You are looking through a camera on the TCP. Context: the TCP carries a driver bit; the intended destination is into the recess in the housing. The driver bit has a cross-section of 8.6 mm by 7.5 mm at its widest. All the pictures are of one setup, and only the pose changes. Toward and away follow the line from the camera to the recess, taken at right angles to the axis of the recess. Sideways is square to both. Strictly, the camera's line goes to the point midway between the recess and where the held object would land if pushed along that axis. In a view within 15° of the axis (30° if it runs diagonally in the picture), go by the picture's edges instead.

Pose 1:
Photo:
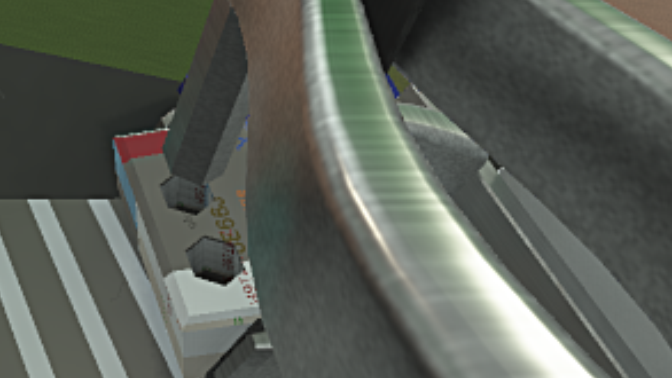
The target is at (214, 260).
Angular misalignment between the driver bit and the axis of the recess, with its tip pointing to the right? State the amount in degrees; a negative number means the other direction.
-14

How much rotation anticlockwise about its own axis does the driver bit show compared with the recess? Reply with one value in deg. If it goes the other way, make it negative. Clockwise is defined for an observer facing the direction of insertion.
-2

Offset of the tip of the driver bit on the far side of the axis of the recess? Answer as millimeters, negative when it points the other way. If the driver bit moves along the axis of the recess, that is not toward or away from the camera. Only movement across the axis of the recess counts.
-3.9

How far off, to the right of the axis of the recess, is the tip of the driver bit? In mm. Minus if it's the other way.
-3.2
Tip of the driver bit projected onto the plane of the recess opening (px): (193, 278)
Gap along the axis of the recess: 30.1 mm

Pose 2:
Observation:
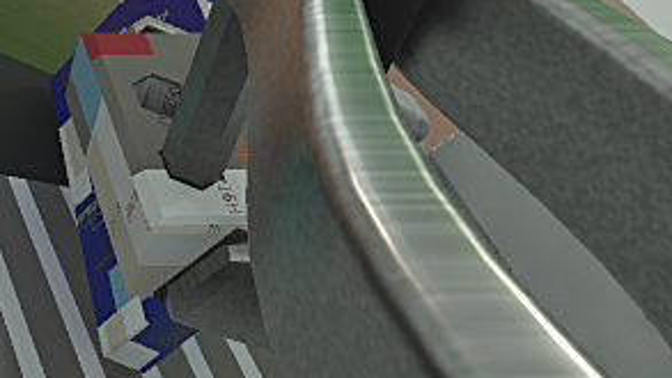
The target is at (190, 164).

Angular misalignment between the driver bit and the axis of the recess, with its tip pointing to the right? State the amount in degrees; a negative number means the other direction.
0

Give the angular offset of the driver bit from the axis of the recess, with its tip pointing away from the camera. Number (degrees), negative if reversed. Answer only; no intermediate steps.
0

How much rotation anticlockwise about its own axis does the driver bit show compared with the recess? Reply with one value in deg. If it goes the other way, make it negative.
0

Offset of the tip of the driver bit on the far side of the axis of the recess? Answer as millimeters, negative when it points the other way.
0.0

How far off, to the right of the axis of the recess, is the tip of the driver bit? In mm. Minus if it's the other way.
0.0
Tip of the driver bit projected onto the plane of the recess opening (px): (190, 164)
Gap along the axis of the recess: 0.1 mm

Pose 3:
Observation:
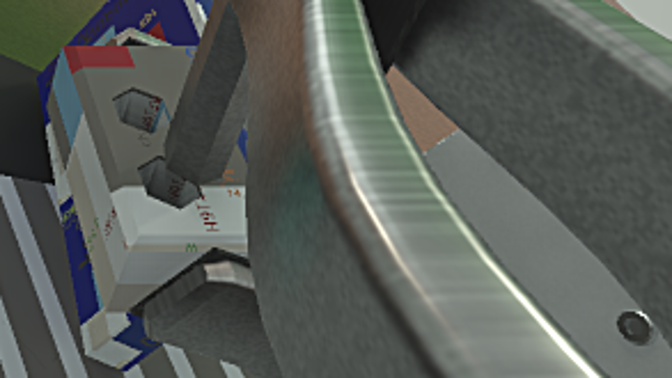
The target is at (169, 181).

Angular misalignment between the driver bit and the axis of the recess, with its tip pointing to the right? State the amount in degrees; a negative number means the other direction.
+1

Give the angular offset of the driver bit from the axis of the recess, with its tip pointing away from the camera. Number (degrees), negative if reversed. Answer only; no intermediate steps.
0

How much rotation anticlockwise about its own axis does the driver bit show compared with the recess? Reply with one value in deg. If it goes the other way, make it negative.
-12

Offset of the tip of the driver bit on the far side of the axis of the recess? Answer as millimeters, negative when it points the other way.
+3.4

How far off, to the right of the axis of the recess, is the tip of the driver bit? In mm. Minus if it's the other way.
+1.7
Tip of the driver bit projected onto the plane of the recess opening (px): (188, 170)
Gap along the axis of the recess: 1.6 mm

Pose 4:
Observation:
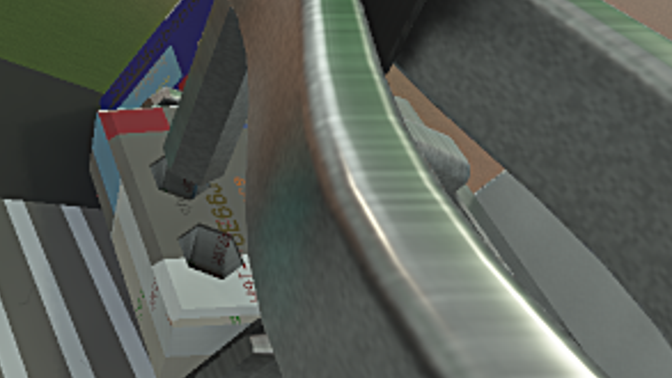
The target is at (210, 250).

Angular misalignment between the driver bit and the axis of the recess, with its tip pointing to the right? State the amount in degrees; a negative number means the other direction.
-5

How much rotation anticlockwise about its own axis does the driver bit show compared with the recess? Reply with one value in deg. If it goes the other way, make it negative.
-6

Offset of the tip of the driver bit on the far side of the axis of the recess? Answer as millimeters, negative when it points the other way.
+5.0

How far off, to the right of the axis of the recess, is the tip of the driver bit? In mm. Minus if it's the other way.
-5.2
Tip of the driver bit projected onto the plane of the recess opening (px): (180, 210)
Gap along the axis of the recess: 11.1 mm

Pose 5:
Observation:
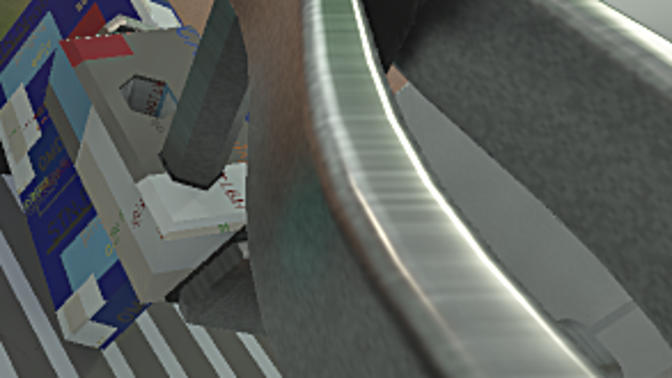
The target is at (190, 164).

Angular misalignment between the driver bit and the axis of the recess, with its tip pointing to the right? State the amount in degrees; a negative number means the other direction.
0

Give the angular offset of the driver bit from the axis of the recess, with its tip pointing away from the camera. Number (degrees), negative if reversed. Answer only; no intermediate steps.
0

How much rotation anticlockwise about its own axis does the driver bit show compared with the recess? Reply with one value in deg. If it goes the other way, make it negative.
0

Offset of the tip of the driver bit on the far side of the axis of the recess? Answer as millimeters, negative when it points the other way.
+0.1

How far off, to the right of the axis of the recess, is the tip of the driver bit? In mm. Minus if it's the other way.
+0.1
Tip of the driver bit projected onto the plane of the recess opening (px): (191, 164)
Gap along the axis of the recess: 0.2 mm

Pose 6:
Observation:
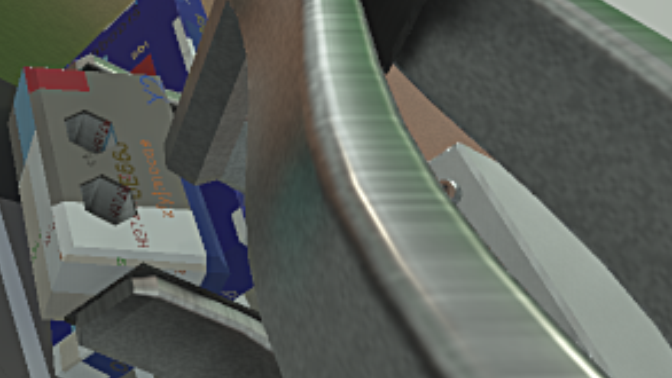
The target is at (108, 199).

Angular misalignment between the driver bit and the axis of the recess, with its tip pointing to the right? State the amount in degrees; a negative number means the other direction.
+2

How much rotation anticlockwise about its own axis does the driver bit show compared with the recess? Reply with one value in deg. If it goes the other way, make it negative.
-11

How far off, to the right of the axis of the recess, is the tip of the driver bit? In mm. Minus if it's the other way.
+8.4
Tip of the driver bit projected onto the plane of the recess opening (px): (168, 212)
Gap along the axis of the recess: 11.8 mm

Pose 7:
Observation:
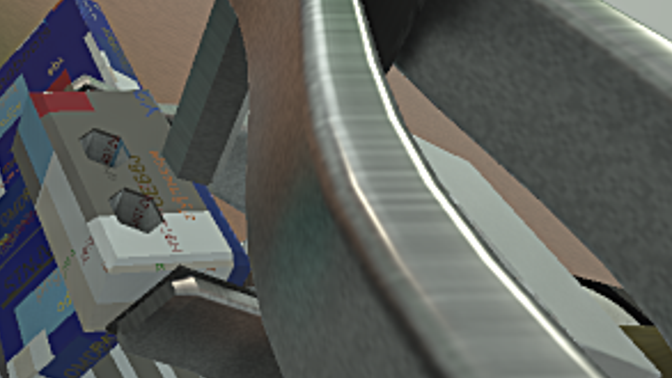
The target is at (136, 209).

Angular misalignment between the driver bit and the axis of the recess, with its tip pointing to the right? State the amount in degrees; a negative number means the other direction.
+2

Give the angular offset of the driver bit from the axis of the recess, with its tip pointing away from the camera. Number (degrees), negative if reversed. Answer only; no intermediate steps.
+5

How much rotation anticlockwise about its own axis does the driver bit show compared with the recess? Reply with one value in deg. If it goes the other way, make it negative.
+6

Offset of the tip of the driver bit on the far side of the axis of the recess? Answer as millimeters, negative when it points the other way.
-7.3

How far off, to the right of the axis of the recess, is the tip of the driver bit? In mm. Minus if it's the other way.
+4.4
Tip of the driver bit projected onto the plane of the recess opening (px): (149, 255)
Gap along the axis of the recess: 21.2 mm

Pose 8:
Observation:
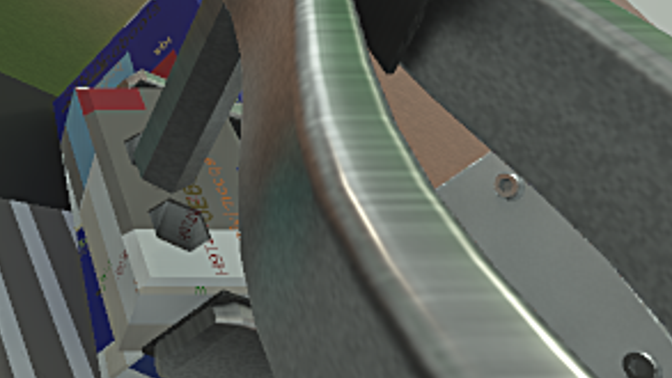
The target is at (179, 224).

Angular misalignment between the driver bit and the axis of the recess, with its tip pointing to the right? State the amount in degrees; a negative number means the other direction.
-4

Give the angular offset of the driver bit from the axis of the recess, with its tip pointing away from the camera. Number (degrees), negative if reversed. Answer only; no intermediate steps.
-5

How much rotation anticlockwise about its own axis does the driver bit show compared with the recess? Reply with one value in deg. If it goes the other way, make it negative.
-1

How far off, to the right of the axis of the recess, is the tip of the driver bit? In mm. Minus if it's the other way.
-4.6
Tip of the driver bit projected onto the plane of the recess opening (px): (144, 219)
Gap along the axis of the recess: 11.4 mm
